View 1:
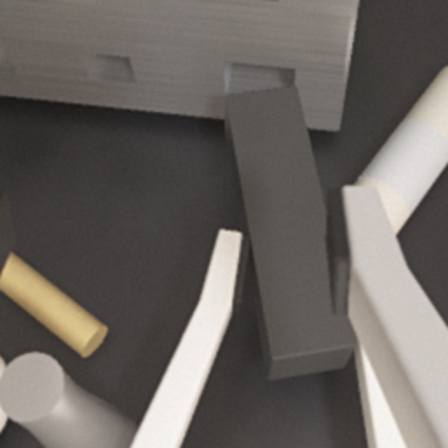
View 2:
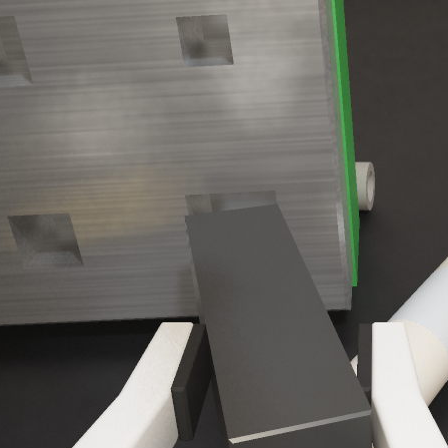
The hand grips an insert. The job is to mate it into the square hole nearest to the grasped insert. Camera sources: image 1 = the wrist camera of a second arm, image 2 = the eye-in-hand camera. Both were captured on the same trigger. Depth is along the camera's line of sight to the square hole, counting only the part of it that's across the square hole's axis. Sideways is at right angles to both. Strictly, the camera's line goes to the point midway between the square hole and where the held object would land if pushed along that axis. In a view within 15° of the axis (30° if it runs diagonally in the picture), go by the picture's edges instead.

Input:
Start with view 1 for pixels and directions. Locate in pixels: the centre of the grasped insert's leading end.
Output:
[259, 108]
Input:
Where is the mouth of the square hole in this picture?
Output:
[259, 84]
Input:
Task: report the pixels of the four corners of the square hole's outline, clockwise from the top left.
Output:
[222, 61], [295, 68], [293, 106], [226, 98]
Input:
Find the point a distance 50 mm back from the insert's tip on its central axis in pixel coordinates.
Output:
[291, 269]
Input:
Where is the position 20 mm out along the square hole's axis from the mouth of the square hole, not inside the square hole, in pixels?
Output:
[250, 143]
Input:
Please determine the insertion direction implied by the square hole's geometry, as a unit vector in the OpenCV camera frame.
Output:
[0.12, -0.84, 0.52]
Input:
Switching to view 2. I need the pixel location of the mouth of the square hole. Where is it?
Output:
[236, 232]
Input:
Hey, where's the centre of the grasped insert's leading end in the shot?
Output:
[235, 249]
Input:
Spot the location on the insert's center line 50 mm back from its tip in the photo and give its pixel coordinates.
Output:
[275, 380]
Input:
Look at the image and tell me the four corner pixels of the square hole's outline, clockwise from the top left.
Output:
[184, 195], [275, 190], [285, 268], [199, 272]
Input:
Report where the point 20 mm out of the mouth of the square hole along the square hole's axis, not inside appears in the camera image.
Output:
[221, 276]
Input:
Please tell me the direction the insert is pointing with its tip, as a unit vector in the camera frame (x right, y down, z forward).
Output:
[-0.29, -0.44, 0.85]
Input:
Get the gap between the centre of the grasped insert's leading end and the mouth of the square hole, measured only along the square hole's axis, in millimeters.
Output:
8 mm
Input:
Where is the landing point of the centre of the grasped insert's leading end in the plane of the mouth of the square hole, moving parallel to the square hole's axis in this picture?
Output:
[240, 232]
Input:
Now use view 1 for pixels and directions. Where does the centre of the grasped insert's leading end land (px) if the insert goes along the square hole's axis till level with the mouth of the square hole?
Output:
[263, 84]
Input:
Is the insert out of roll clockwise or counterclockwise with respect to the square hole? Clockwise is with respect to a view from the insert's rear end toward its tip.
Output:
clockwise
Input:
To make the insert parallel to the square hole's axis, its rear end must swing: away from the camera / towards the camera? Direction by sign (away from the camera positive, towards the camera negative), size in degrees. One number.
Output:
2
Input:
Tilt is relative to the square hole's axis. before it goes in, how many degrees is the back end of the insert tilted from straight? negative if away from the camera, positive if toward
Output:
+2°
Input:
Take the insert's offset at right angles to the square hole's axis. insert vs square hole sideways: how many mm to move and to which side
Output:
1 mm, left
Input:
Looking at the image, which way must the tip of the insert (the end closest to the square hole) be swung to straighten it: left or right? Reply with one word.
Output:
right
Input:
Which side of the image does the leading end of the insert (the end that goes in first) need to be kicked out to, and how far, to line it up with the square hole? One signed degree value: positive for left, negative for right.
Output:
-17°
